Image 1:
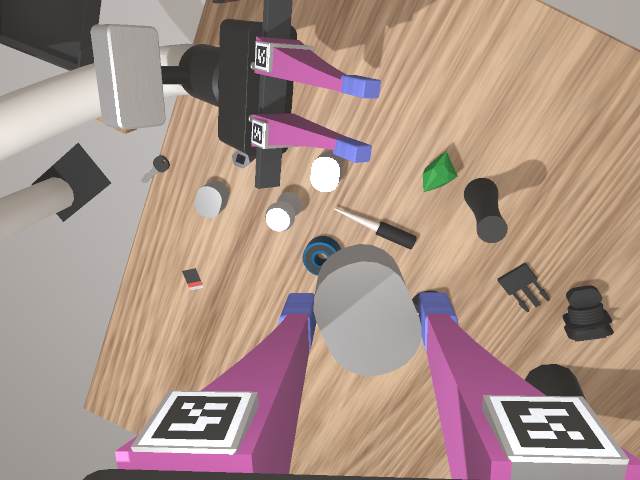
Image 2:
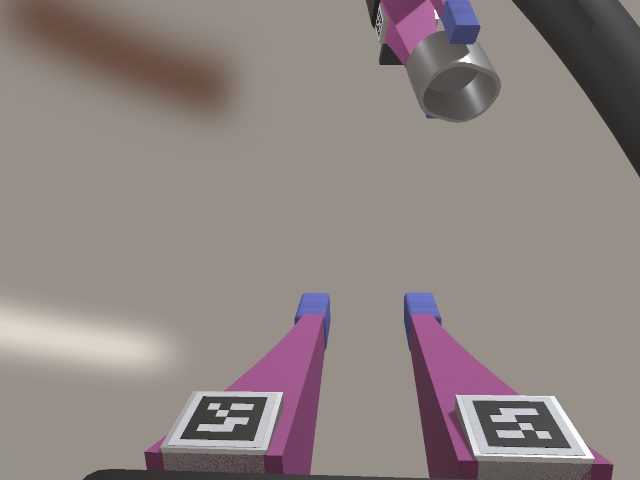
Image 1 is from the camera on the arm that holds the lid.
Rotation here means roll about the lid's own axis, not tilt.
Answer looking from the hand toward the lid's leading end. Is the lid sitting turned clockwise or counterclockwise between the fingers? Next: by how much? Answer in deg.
21° counterclockwise
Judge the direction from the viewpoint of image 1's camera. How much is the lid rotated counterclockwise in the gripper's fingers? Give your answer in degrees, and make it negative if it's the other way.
21
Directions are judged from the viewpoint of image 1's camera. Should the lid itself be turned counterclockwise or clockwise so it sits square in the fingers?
Clockwise
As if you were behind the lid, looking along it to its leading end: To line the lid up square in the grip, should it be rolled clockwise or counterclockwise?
Clockwise
